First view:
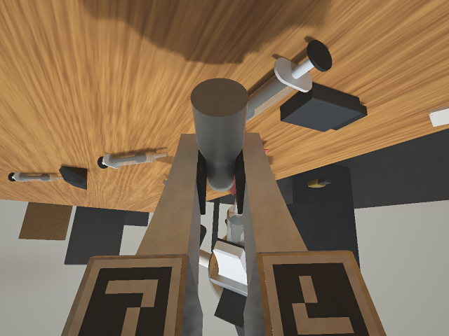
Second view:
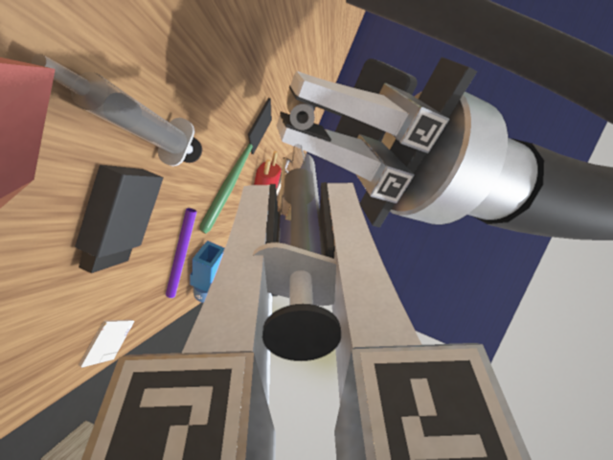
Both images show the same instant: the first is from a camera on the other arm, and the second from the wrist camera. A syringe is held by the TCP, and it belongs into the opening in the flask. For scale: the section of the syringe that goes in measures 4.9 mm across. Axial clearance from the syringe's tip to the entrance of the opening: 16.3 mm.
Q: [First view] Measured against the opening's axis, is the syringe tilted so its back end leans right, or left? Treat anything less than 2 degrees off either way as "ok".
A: ok
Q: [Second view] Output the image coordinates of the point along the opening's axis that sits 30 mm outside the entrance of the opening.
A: [304, 140]
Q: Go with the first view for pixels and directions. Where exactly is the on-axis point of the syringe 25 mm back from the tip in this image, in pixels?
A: [237, 219]
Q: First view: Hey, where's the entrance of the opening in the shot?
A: [220, 179]
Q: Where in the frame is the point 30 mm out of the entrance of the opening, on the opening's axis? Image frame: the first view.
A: [221, 209]
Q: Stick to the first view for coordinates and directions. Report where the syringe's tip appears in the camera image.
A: [239, 199]
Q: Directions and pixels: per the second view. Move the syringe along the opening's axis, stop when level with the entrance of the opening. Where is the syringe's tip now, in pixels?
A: [297, 135]
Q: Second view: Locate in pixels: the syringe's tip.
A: [297, 148]
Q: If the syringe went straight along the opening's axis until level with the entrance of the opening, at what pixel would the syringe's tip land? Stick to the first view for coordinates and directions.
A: [241, 181]
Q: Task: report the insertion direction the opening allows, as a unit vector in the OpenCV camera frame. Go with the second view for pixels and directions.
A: [-0.03, -0.55, 0.83]
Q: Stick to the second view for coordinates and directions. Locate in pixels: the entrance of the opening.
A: [302, 117]
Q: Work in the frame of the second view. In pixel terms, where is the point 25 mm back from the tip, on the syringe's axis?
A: [298, 175]
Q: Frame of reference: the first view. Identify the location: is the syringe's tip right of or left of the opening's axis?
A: right
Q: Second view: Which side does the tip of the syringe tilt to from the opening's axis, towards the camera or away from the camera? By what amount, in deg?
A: 1 degree towards
